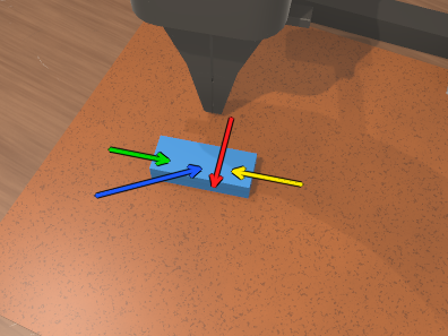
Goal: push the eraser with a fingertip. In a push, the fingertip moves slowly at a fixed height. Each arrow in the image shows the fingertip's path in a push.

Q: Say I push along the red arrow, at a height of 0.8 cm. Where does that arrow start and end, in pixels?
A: From (231, 118) to (213, 185)

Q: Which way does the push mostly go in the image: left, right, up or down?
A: down

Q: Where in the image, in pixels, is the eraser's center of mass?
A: (203, 166)

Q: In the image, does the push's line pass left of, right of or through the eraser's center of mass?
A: Right of it

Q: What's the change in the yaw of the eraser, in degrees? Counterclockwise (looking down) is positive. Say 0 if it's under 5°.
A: -33
